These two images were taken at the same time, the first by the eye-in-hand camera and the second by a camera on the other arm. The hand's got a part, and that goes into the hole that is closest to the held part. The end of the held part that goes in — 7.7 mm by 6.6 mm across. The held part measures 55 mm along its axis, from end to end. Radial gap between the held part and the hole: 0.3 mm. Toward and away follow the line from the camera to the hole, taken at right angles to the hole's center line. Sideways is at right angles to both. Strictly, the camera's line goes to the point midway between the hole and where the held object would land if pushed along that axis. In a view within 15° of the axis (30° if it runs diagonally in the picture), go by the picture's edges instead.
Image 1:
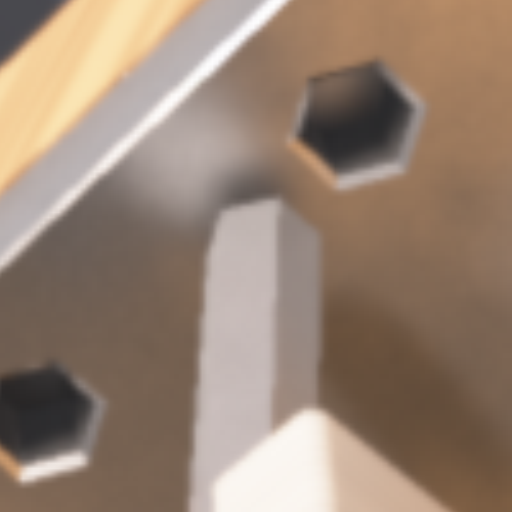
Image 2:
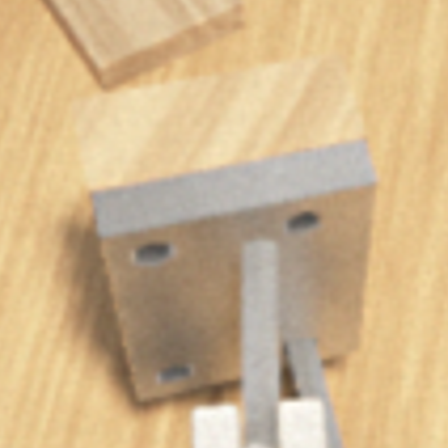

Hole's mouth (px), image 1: x=357, y=125
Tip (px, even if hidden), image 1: x=263, y=241
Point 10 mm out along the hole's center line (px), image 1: x=383, y=181
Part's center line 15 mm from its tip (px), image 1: x=258, y=372
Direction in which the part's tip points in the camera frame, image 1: [0.07, -0.52, 0.85]
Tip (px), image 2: x=260, y=246
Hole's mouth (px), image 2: x=303, y=223
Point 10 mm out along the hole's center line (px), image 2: x=315, y=266
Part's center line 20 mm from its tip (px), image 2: x=260, y=338
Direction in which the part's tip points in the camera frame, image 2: [-0.06, -0.86, 0.50]
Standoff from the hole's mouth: 0.30 cm
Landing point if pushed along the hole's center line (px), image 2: x=256, y=234
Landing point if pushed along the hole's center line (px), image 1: x=257, y=224
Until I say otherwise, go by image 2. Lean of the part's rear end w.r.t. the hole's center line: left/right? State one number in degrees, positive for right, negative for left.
-12.4
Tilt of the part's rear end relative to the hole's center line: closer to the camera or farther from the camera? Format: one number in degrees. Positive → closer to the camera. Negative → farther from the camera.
1.0
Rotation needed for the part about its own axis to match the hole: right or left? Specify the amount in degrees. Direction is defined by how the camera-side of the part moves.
2.2 deg right
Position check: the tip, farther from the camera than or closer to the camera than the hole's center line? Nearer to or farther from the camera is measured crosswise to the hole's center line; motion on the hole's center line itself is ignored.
Closer
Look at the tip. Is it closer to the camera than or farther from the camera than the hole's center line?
Closer
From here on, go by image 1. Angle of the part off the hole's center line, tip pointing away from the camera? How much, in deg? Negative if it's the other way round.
-5.5
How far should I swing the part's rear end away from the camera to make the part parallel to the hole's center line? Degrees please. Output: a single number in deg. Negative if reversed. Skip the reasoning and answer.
-5.5
